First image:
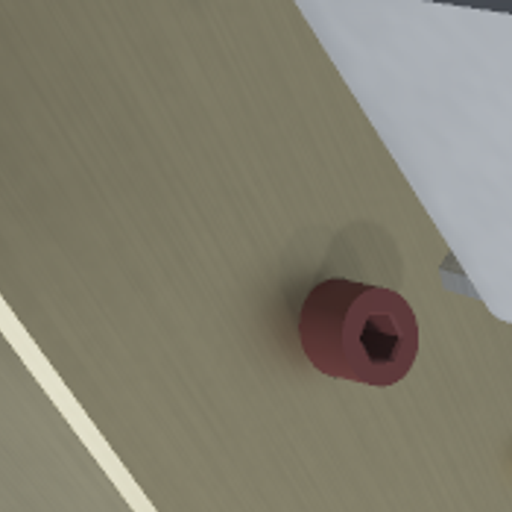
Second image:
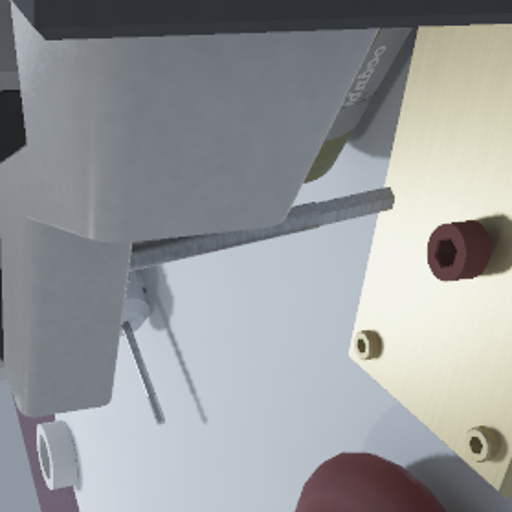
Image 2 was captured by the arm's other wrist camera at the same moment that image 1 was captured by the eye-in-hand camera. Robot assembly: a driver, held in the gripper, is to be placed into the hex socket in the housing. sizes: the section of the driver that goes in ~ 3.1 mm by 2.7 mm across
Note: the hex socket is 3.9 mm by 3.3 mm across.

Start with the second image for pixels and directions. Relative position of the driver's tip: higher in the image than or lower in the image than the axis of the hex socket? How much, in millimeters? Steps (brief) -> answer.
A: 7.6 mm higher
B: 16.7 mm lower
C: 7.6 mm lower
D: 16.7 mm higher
Tip at (388, 198), hex socket at (445, 253)
Gap along the axis ≈ 10.1 mm
Pushed straight in, it lands at (459, 189)
Its miss has a component of 61.2 px toward the top of the picture
Scale that way ≈ 8.08 px/mm
Offset = 61.2 / 8.08 = 7.6 mm
So: A
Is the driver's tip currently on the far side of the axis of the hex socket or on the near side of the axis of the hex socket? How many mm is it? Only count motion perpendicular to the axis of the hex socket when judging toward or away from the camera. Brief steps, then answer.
The second image: tip at (388, 198), hex socket at (445, 253)
The first image: tip at (451, 270), hex socket at (382, 337)
Let g be the gap along the axis, d the offset away from the second image's camera, and s the offset downward in the second image
s ≈ -7.6 mm
In the second image it looks 5.8 mm out along the axis: 0.78 g + 0.63 d + 0.03 s = 5.8
In the first image it looks -5.7 mm across the axis (down is positive): 0.92 d + 0.39 s = -5.7
Solving: g = 10.1 mm, d = -3.0 mm
So: 3.0 mm to the near side
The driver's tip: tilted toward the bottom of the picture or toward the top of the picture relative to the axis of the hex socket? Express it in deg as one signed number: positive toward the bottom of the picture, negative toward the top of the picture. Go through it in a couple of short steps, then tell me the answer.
Tip at (388, 198)
30 mm back along its center line: (157, 250)
If it were straight, that would be at (157, 226)
The difference has a component of 23.5 px toward the bottom of the picture
At about 9.1 px/mm, that's 23.5 / 9.1 = 2.6 mm
Its rear end leans asin(2.6 / 30) = 5° that way, so its tip points toward the top of the picture
So: -5
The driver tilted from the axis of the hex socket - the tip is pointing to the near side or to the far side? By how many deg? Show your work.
Tip at (388, 198)
30 mm back along its center line: (157, 250)
If it were straight, that would be at (157, 226)
The difference has a component of 3.8 px to the far side
At about 3.11 px/mm, that's 3.8 / 3.11 = 1.2 mm
Its rear end leans asin(1.2 / 30) = 2° that way, so its tip points to the near side
So: 2° to the near side
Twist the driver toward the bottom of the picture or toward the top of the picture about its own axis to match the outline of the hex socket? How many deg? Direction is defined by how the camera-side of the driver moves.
6° up
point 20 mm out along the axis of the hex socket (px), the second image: (308, 273)
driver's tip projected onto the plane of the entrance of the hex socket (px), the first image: (328, 244)
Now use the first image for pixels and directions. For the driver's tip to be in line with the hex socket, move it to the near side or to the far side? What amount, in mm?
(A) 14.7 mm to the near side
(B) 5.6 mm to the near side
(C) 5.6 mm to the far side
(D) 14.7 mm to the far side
C
